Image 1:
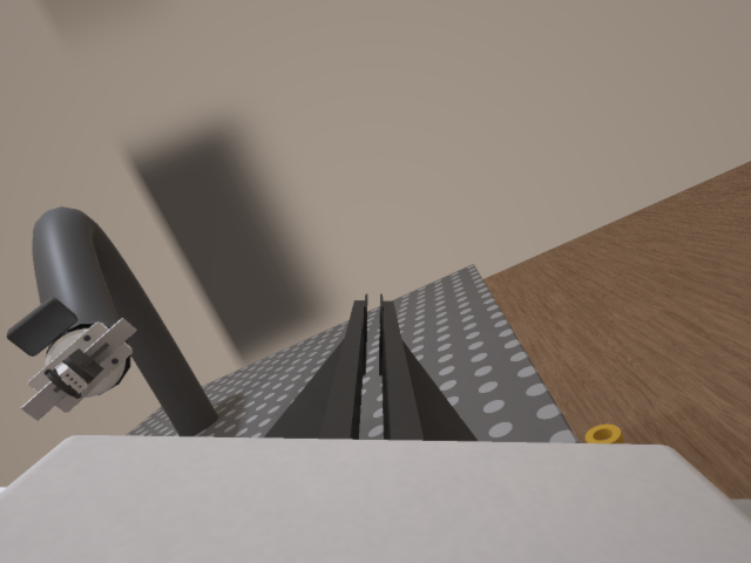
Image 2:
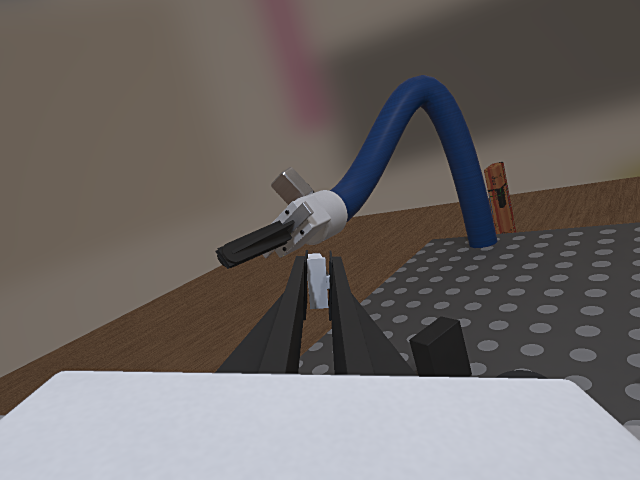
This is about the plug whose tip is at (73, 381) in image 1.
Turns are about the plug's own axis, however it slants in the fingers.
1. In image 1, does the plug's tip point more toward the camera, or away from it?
Toward
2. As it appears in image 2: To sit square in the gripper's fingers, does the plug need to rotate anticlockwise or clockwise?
Clockwise
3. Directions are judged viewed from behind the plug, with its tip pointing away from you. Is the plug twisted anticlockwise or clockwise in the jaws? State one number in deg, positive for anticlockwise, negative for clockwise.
5
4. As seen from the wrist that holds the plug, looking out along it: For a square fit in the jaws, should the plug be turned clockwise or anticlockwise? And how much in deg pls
Clockwise, 5°
